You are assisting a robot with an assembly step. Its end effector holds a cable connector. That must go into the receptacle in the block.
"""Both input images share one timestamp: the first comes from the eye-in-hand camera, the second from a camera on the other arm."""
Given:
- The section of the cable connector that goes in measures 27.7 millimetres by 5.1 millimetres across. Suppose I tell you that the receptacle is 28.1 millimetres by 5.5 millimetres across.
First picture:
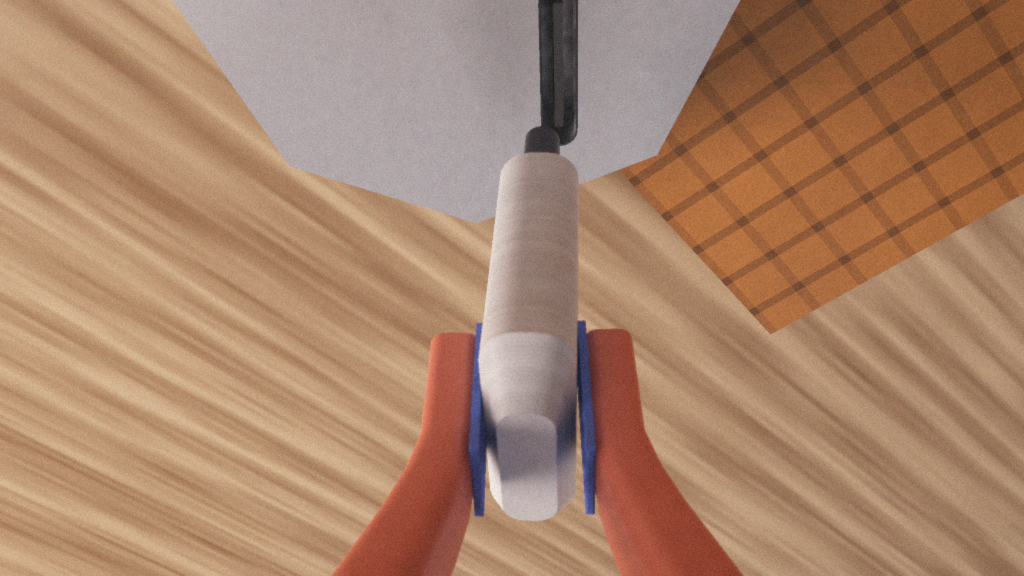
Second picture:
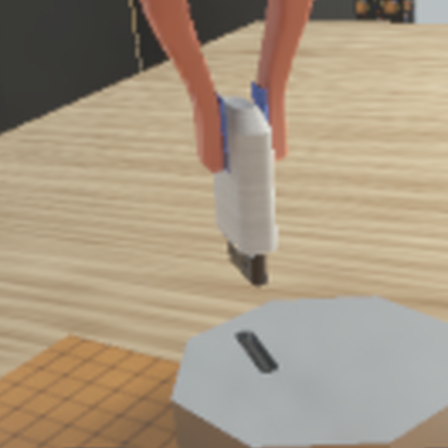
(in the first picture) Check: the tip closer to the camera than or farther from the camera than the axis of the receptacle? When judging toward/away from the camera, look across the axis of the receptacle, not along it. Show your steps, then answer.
The first picture: tip at [543, 201], receptacle at [558, 69]
The second picture: tip at [247, 271], receptacle at [256, 350]
Let g be the gap along the axis, d the offset away from the first picture's camera, and s the offset to the right in the first picture
s ≈ -3.4 mm
In the first picture it looks 19.7 mm out along the axis: 0.44 g + 0.9 d + 0.02 s = 19.7
In the second picture it looks 24.4 mm out along the axis: 0.88 g + 0.46 d - 0.14 s = 24.4
Solving: g = 21.1 mm, d = 11.7 mm
Final answer: Farther

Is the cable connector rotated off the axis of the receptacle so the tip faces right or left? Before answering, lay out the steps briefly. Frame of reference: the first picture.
Tip at [543, 201]
50 mm back along its center line: [528, 457]
If it were straight, that would be at [551, 444]
The difference has a component of 24.1 px left
At about 8.61 px/mm, that's 24.1 / 8.61 = 2.8 mm
Its rear end leans asin(2.8 / 50) = 3° that way, so its tip points right
Final answer: Right

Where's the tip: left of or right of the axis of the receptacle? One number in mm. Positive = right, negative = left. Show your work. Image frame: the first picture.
Tip at [543, 201], receptacle at [558, 69]
Gap along the axis ≈ 21.2 mm
Pushed straight in, it lands at [541, 132]
Its miss has a component of 20.2 px left
Scale that way ≈ 5.94 px/mm
Offset = 20.2 / 5.94 = 3.4 mm
Final answer: -3.4

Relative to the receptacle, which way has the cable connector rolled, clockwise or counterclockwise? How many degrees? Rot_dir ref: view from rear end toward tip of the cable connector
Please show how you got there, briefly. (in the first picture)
Across its tip, its midline runs from [527, 201] to [560, 201]
Matched to the receptacle, that would run from [527, 201] to [560, 201]
So it's rolled about 0°
Final answer: 0 degrees

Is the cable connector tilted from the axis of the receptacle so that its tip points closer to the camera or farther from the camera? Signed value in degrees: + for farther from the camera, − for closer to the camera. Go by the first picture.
-3

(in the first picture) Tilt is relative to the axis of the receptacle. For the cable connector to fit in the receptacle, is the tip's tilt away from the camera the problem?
No
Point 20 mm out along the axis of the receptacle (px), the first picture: [562, 130]
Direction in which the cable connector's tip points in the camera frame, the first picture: [0.06, -0.67, 0.74]
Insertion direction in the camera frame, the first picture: [0.01, -0.63, 0.78]
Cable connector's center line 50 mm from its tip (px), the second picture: [238, 108]
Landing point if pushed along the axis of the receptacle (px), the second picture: [253, 332]
